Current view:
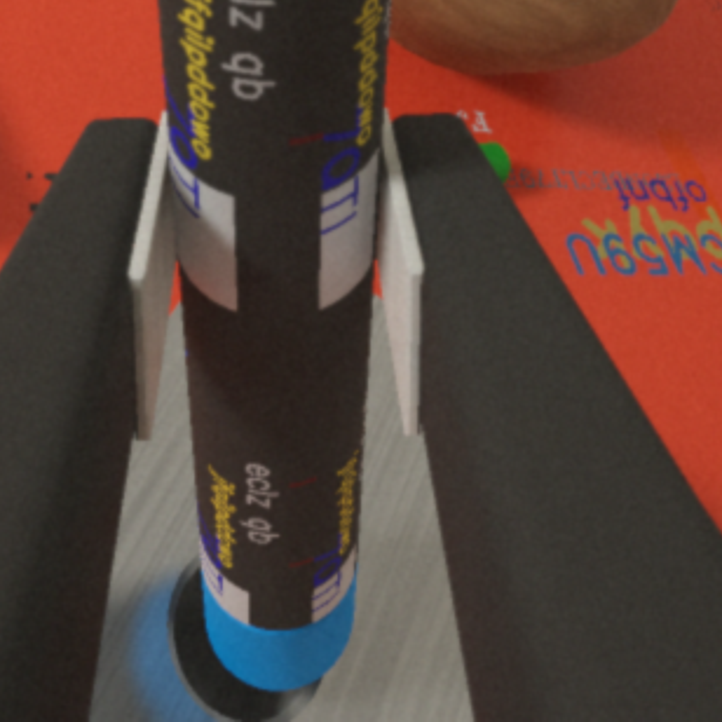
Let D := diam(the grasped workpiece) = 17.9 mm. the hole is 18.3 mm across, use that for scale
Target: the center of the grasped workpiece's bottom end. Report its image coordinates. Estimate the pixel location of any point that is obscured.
[280, 611]
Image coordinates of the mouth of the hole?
[249, 629]
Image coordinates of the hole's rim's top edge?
[251, 549]
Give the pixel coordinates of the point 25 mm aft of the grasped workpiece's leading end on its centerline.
[278, 498]
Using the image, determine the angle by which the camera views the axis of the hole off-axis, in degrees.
27
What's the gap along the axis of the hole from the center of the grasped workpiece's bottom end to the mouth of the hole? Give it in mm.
3.1 mm
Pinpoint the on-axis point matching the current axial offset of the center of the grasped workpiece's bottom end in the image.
[257, 620]
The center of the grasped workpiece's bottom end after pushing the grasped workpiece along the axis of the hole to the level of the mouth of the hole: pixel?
[270, 620]
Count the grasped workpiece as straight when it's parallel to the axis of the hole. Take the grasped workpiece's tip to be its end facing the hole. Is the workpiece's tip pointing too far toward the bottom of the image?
Yes
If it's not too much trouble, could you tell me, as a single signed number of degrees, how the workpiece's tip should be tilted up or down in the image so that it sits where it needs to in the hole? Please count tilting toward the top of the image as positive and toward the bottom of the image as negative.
+5°
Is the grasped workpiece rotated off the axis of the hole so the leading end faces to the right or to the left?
Right
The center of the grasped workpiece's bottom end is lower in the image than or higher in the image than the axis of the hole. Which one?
Higher
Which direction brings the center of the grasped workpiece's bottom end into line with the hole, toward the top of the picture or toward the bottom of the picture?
Down
